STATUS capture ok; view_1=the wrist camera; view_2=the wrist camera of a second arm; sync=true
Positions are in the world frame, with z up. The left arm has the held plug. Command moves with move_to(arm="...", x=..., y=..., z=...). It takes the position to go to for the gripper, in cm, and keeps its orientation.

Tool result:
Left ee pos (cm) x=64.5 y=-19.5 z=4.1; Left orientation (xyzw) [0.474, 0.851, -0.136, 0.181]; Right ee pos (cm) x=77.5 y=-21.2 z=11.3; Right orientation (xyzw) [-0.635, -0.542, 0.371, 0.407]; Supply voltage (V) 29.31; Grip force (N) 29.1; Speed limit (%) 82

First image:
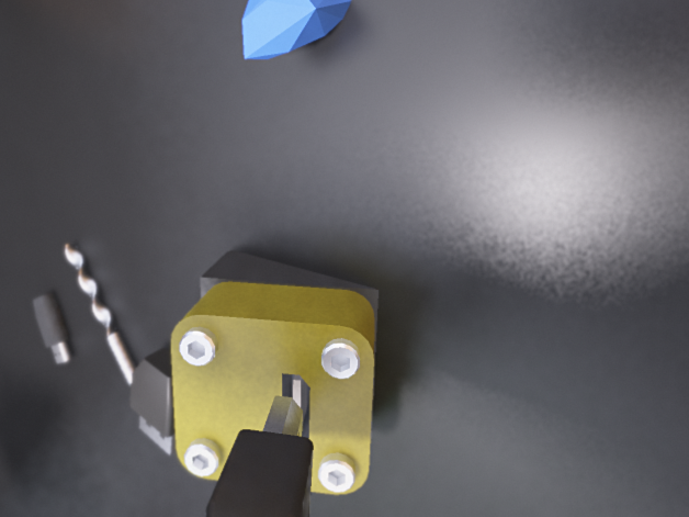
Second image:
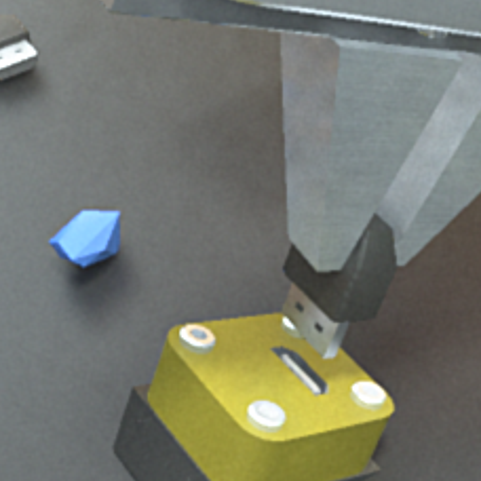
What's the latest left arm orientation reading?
[0.474, 0.851, -0.136, 0.181]
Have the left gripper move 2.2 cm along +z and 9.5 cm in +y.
move_to(arm="left", x=64.5, y=-10.0, z=6.3)
